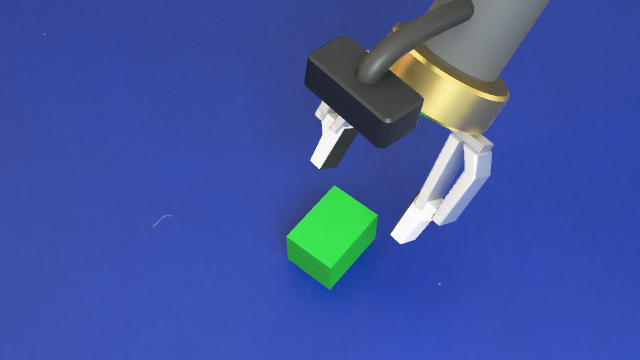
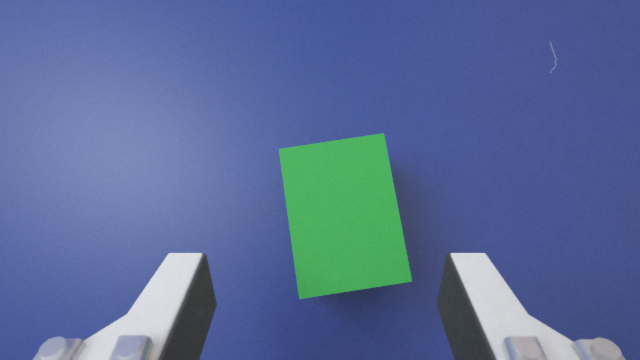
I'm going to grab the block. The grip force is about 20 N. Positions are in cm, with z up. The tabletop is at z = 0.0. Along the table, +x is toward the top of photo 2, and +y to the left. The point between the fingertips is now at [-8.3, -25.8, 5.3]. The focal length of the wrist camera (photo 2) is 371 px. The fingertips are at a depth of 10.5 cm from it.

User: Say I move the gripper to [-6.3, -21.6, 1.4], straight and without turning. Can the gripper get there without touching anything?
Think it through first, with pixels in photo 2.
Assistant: Path of the gripper's tip: [326, 279] to [221, 220]
Height above the table: 5.3 cm to 1.4 cm
After 2.1 cm, a finger hits the block at [385, 277].
Answer: No.

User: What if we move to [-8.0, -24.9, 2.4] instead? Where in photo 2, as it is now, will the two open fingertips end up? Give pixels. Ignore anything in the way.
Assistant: [213, 263] and [391, 263]

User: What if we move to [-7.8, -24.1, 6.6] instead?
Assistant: [133, 263] and [390, 263]

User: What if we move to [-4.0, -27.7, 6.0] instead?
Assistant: [279, 125] and [507, 123]

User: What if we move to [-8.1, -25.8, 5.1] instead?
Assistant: [213, 271] and [439, 271]
